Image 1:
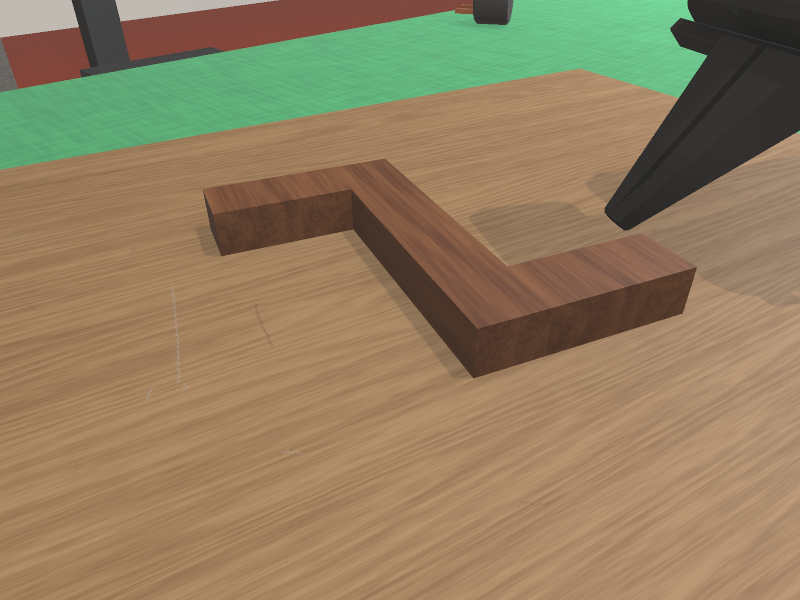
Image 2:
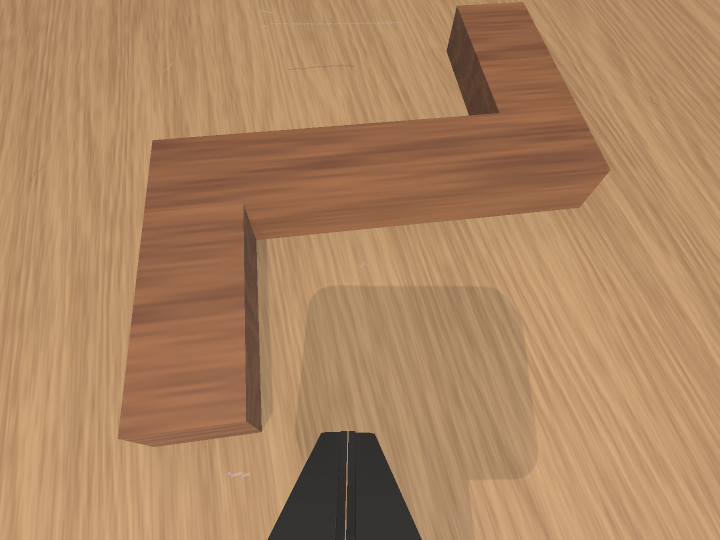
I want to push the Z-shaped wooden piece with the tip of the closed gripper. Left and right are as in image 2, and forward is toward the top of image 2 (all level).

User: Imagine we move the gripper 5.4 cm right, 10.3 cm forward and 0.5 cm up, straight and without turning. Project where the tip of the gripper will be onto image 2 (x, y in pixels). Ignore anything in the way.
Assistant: (530, 75)

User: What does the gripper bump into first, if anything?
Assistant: The Z-shaped wooden piece

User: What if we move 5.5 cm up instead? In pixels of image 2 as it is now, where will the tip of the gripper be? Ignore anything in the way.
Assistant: (349, 373)

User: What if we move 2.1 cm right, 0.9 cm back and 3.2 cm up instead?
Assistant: (516, 493)

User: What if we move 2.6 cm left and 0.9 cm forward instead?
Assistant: (224, 393)
